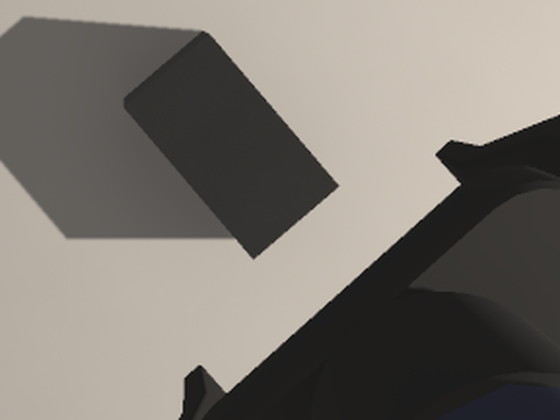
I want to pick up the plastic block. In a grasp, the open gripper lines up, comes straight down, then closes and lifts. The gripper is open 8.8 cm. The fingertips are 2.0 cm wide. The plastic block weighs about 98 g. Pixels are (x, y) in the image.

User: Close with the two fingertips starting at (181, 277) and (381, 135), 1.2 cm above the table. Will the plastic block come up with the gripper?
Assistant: Yes.
